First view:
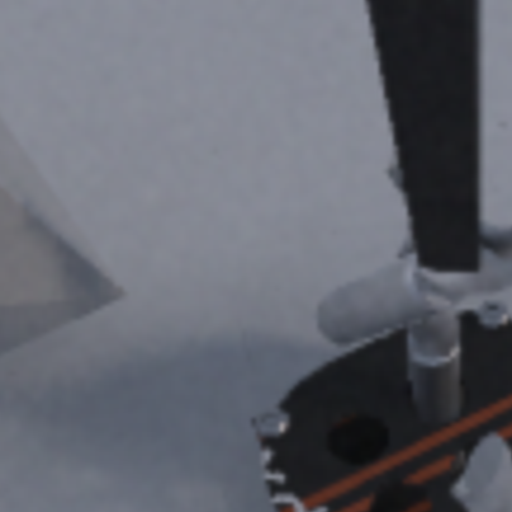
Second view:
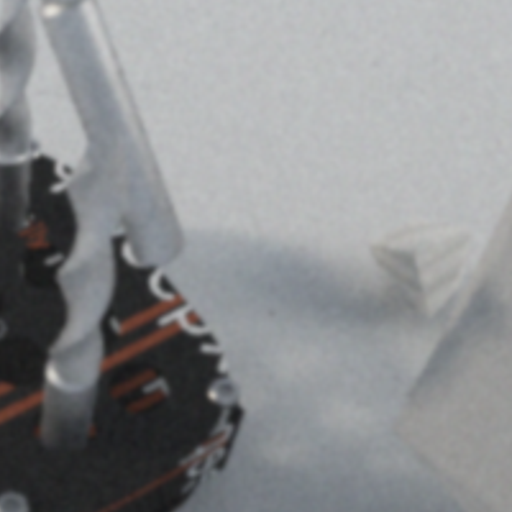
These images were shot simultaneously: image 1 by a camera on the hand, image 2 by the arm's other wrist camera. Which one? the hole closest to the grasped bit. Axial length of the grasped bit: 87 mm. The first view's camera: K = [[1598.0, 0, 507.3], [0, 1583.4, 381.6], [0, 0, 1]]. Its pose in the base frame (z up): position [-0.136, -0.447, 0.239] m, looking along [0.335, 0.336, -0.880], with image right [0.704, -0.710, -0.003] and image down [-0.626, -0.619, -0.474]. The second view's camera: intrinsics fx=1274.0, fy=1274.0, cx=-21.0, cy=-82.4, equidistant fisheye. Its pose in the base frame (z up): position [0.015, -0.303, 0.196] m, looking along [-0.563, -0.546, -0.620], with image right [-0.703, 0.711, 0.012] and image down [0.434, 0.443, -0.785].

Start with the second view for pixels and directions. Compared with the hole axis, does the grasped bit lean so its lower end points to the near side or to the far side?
near side
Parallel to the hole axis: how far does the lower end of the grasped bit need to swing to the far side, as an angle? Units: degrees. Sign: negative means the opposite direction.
17
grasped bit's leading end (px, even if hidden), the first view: (342, 317)
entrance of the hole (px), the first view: (357, 436)
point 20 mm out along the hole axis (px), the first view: (345, 373)
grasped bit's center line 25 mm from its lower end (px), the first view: (399, 293)
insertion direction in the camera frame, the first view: [0.00, 0.47, 0.88]
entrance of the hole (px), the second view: (139, 386)
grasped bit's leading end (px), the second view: (161, 253)
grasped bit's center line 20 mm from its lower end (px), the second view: (113, 127)
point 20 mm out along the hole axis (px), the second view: (155, 316)
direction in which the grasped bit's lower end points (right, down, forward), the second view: [0.36, 0.90, 0.24]
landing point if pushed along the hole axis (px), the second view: (133, 387)
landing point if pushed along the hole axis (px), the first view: (364, 436)
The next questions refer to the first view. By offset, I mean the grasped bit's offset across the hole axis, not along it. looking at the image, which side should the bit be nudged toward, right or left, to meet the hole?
left
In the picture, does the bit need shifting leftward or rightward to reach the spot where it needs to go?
It needs shifting leftward.
